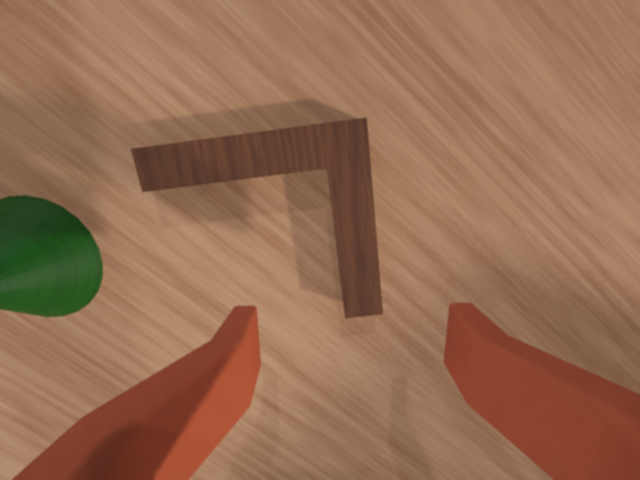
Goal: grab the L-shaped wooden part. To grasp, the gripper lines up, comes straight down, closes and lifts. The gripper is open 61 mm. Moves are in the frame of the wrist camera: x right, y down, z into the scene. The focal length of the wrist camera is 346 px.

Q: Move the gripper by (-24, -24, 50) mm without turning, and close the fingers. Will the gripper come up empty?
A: Yes.

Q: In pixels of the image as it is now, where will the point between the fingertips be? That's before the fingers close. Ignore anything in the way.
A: (291, 255)

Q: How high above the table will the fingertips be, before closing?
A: 9 mm

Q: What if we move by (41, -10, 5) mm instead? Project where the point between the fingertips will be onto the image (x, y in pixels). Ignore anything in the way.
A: (470, 302)

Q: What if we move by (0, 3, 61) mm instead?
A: (341, 307)
